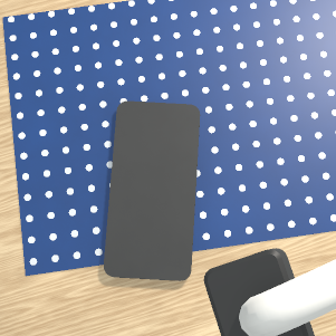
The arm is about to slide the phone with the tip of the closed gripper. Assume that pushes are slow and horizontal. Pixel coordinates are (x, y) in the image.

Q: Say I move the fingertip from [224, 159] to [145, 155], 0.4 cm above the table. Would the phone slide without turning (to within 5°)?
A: No
